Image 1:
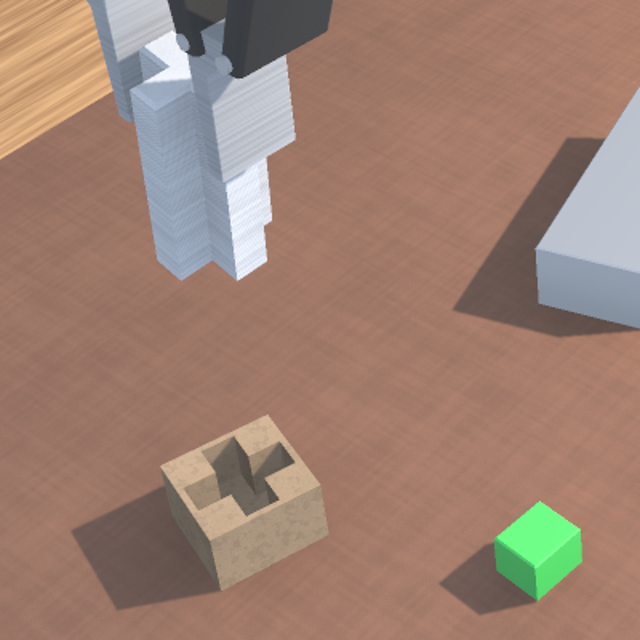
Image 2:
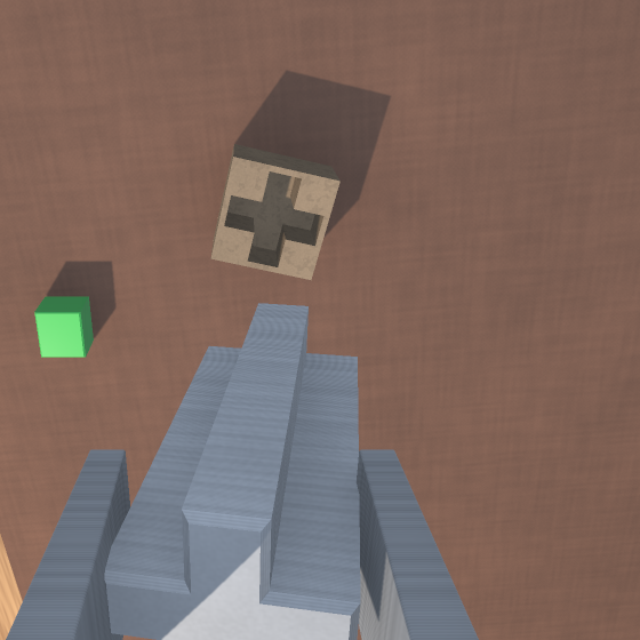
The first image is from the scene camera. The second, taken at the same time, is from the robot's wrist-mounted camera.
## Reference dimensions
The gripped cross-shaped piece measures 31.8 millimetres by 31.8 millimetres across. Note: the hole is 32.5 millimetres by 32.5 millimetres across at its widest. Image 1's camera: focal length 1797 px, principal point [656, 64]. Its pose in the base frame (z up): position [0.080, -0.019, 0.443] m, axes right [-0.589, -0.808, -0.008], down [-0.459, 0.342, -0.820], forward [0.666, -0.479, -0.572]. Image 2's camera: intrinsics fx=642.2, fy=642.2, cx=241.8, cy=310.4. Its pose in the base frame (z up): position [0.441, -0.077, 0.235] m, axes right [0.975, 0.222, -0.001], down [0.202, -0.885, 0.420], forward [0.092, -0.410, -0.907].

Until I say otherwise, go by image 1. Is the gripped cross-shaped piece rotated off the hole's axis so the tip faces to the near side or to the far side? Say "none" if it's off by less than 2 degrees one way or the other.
far side

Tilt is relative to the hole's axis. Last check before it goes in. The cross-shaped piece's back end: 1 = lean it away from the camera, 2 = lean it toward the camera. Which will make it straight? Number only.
1

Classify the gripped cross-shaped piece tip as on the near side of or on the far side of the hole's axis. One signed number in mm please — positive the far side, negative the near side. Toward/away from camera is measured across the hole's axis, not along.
1.2

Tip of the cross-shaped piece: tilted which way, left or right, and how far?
2° to the left

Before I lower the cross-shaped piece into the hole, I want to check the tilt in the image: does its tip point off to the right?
No

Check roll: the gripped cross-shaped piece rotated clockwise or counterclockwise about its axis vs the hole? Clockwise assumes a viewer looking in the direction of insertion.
counterclockwise

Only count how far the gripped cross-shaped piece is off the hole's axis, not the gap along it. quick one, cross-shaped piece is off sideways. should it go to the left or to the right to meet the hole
to the left
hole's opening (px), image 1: [239, 475]
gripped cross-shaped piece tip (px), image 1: [215, 242]
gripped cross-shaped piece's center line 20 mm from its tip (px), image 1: [209, 194]
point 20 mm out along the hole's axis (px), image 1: [230, 429]
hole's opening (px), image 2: [273, 221]
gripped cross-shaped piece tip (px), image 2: [281, 370]
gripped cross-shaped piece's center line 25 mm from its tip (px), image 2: [267, 433]
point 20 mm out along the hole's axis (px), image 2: [276, 239]
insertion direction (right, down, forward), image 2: [0.00, -0.42, 0.91]
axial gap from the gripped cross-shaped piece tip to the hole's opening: 91.2 mm
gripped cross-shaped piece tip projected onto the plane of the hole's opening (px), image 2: [267, 237]
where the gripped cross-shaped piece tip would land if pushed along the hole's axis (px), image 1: [259, 467]

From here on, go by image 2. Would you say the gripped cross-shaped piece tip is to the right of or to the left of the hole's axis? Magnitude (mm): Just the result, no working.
2.9 mm left

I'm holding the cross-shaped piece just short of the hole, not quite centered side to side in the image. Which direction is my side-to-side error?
Leftward.

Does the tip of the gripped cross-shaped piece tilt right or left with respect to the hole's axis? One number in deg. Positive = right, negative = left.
9

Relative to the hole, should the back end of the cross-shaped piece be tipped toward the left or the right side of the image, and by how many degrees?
Toward the right side, 9 degrees

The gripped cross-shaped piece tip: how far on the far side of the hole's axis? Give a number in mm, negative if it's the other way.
5.7
